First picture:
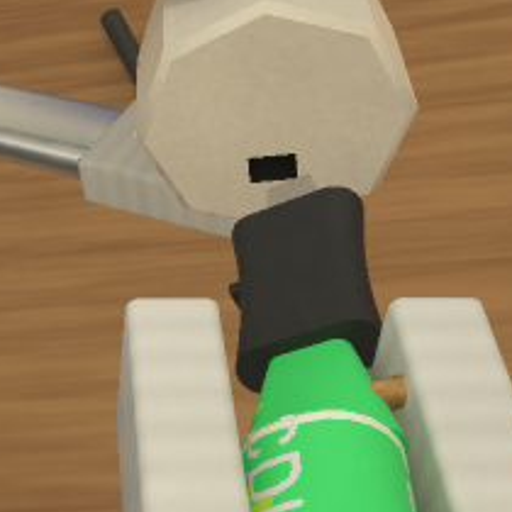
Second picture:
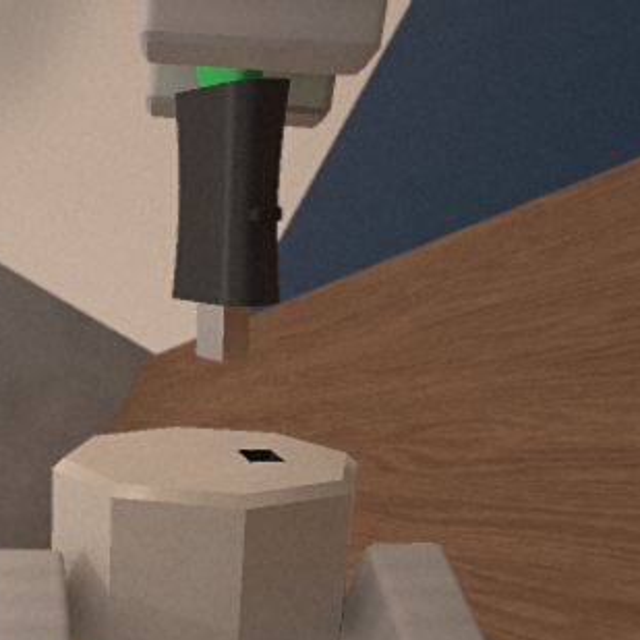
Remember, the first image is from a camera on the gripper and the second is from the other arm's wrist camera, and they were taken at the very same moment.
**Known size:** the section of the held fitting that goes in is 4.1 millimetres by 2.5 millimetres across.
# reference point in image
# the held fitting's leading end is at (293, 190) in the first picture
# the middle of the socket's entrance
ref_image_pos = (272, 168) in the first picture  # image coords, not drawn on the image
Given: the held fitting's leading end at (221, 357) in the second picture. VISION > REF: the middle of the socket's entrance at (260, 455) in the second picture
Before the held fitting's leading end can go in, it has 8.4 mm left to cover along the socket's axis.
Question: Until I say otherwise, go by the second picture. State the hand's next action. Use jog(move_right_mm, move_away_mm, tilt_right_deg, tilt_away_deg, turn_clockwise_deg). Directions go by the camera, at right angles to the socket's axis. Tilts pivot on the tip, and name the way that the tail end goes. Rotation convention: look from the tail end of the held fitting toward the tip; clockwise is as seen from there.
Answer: jog(3.7, -0.4, 1, 2, 20)
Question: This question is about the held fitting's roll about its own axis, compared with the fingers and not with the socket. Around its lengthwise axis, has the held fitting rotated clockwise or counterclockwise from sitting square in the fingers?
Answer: Counterclockwise
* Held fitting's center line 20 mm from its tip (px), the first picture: (309, 346)
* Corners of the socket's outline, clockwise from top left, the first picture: (247, 158), (296, 153), (297, 178), (249, 183)
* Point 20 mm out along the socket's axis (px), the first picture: (290, 309)
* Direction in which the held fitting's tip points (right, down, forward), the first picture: [0.13, -0.60, 0.79]
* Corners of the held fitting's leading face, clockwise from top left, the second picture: (196, 355), (220, 353), (247, 359), (222, 362)
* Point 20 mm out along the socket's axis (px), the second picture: (275, 214)
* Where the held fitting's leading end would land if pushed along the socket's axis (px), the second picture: (216, 452)
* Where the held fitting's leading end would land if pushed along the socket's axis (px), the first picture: (285, 137)
